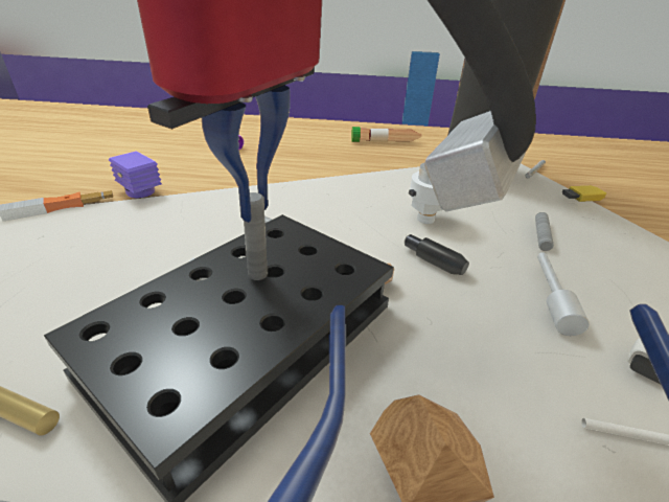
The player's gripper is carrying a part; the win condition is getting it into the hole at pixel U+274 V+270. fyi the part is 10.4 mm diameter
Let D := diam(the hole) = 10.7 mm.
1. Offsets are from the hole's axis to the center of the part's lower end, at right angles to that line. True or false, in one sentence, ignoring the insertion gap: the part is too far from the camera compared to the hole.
False, it is not too far from the camera.
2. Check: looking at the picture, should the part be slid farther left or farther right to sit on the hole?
Farther right
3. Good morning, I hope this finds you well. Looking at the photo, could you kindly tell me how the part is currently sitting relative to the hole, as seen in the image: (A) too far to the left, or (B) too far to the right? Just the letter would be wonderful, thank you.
A
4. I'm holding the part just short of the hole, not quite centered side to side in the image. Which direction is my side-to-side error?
Leftward.
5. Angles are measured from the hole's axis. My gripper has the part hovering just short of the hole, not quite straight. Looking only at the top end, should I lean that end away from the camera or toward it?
Away from the camera.
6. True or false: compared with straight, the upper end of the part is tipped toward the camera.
True
